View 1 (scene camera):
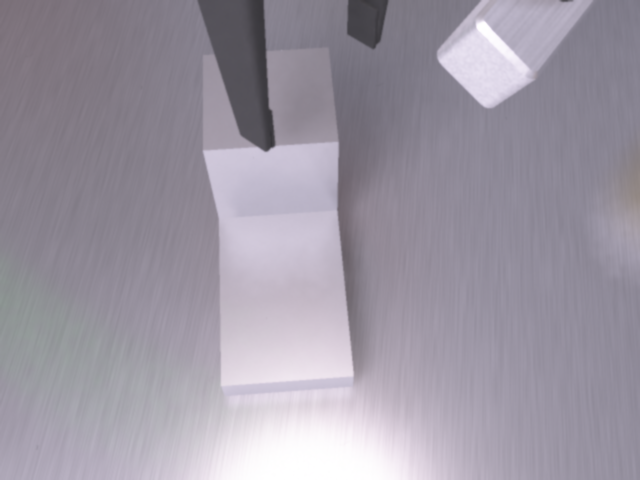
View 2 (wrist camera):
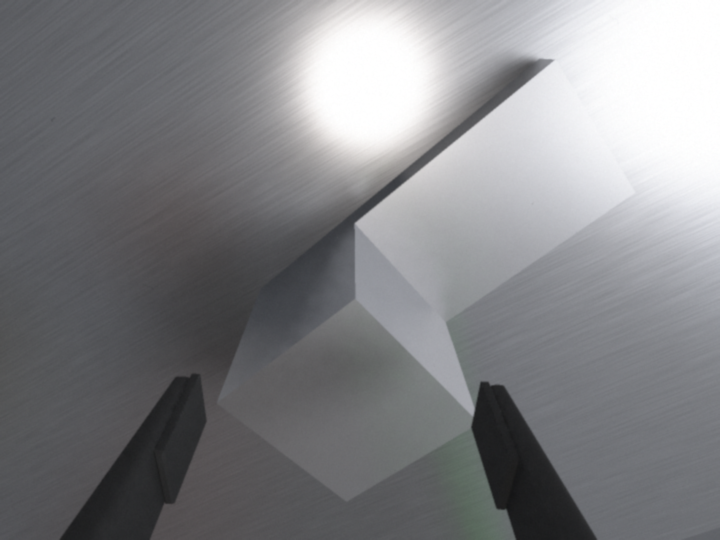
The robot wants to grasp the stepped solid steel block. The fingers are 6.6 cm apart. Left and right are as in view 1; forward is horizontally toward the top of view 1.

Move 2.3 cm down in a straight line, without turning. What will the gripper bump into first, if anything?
Nothing
